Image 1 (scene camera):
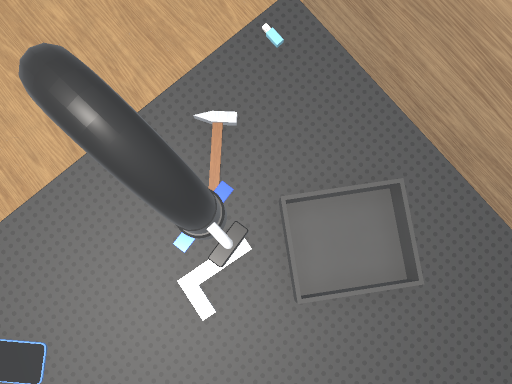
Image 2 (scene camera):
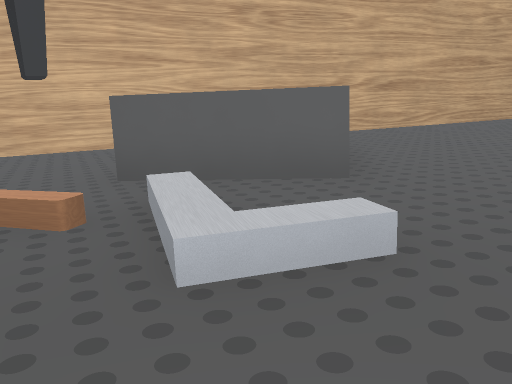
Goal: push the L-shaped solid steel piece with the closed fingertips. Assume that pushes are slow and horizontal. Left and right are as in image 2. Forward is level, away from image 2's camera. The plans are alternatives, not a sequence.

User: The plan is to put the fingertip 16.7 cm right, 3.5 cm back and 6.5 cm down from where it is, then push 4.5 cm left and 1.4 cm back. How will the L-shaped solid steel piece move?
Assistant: It slides, and turns clockwise by about 15° (seen from above).

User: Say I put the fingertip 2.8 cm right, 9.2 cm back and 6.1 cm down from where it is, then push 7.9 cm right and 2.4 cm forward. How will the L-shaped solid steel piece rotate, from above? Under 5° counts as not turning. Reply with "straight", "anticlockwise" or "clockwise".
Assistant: anticlockwise

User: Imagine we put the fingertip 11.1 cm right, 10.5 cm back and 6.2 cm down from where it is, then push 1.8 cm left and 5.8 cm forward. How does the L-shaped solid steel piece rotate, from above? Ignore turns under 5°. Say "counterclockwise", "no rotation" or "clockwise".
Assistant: no rotation
